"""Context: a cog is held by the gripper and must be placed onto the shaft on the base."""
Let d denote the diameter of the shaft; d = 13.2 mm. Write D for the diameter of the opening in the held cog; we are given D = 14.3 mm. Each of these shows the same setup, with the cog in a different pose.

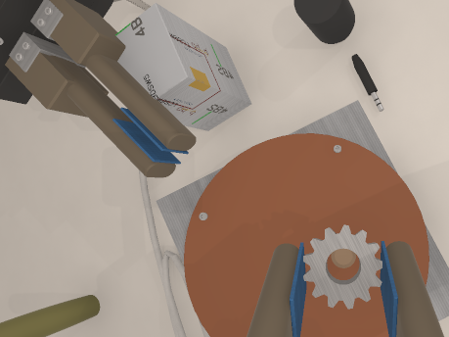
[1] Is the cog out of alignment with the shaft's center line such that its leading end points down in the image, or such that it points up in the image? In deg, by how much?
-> 0.0°
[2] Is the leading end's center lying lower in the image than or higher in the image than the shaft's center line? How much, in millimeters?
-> 1.7 mm lower
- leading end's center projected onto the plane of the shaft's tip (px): (343, 258)

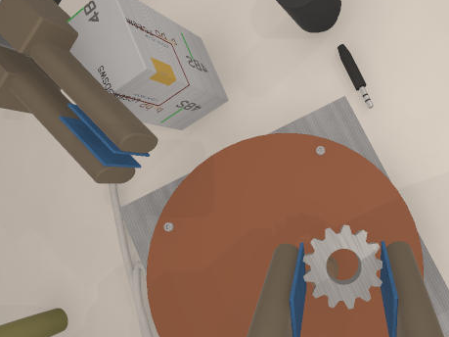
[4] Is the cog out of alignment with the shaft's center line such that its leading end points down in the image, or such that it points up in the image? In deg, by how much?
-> 0.0°
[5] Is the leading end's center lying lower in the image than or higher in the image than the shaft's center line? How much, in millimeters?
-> 5.4 mm higher
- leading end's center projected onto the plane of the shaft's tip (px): (342, 263)

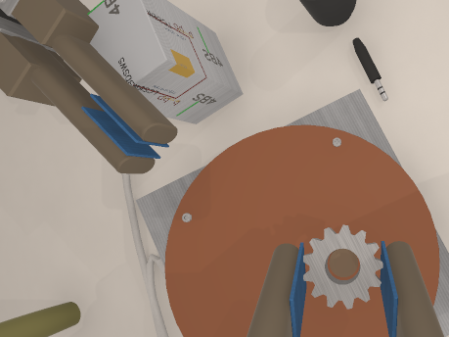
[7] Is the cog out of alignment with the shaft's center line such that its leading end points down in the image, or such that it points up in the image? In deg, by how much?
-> 0.1° up
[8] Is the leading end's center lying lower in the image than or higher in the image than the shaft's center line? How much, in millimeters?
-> 0.1 mm higher
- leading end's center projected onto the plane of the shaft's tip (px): (343, 262)

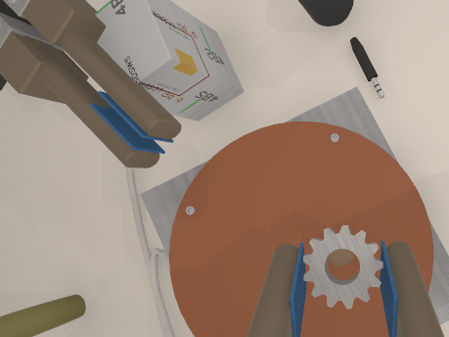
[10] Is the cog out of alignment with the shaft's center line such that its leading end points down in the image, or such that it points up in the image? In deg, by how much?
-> 0.3° up
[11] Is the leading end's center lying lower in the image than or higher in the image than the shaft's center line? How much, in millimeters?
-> 4.3 mm lower
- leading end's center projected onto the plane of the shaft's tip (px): (343, 261)

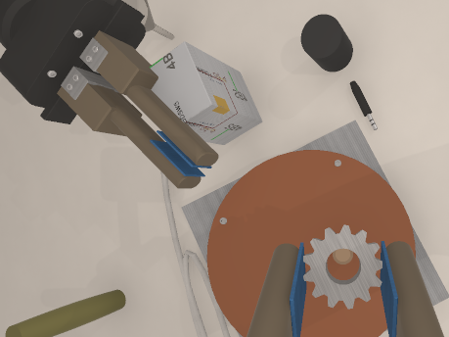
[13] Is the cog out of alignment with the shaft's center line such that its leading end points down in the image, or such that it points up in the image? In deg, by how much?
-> 0.0°
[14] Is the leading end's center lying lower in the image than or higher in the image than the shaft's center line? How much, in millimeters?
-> 0.0 mm
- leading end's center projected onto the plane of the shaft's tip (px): (342, 254)

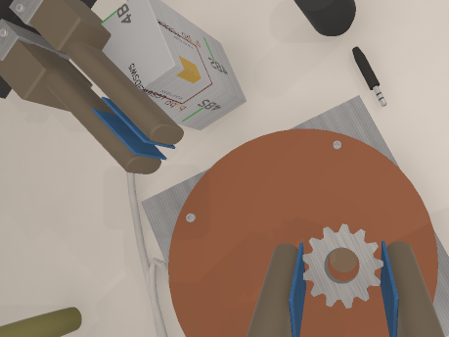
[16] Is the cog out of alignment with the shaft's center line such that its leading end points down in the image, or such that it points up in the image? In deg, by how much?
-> 0.4° down
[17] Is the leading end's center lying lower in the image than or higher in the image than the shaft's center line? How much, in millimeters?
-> 2.5 mm lower
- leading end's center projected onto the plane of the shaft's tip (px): (343, 263)

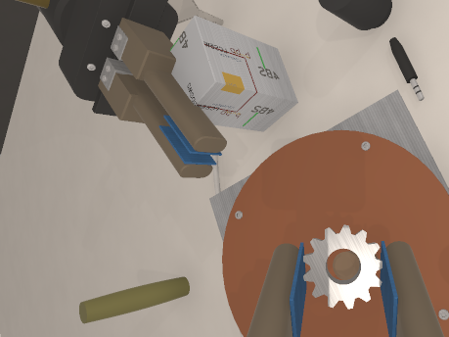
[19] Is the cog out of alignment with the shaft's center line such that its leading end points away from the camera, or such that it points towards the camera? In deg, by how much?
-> 19.6° away
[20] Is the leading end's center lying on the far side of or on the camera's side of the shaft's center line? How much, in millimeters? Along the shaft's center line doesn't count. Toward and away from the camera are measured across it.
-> 3.1 mm to the camera's side
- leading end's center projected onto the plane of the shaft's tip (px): (349, 262)

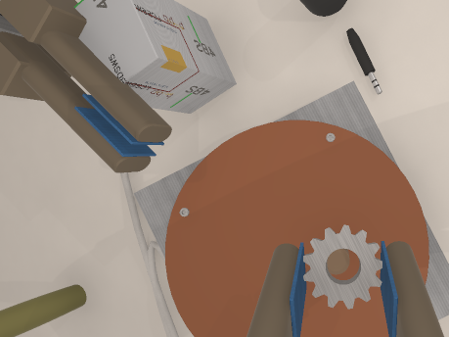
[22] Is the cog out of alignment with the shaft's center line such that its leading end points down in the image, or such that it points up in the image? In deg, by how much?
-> 5.1° down
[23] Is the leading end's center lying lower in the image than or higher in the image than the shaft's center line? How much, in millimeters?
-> 1.0 mm higher
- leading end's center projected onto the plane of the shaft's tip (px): (343, 259)
